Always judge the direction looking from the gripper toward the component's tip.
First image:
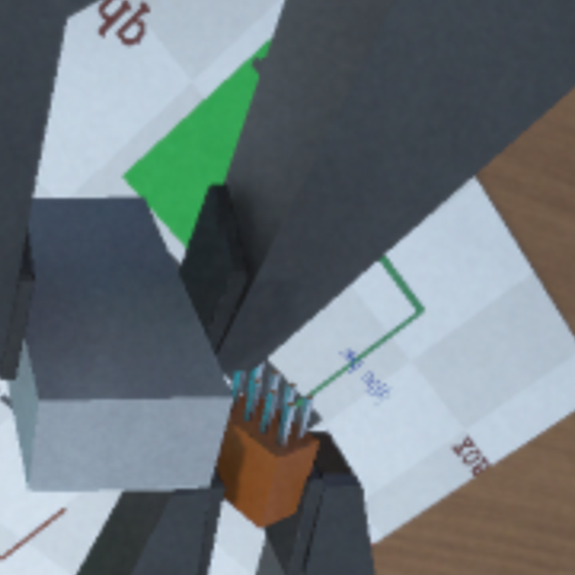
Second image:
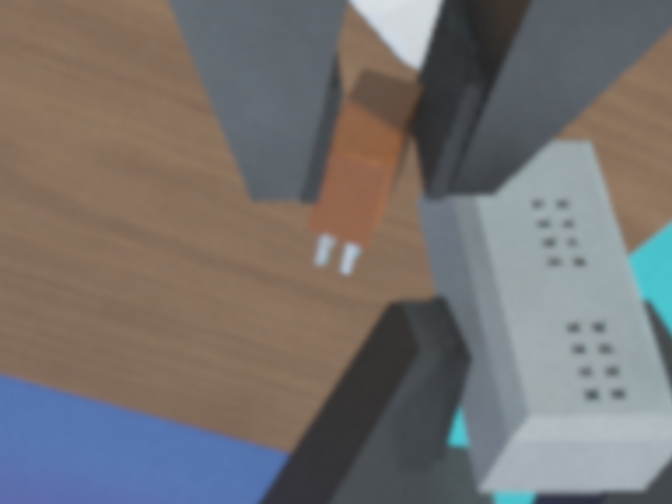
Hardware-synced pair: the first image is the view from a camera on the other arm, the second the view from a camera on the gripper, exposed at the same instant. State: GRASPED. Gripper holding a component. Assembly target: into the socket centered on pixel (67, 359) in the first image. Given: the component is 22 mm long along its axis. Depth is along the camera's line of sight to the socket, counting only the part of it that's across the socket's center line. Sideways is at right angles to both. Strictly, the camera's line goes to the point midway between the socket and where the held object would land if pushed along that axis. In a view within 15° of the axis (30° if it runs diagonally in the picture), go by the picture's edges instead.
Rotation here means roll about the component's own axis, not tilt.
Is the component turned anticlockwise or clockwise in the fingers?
clockwise
